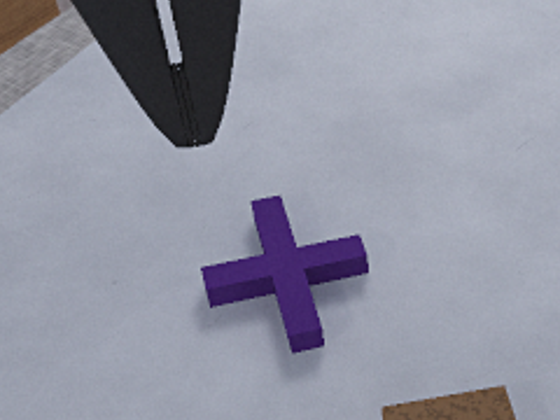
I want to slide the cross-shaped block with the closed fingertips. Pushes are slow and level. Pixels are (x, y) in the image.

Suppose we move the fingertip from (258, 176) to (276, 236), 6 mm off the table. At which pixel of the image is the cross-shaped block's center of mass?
(286, 270)

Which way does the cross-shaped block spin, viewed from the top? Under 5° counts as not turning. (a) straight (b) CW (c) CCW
a
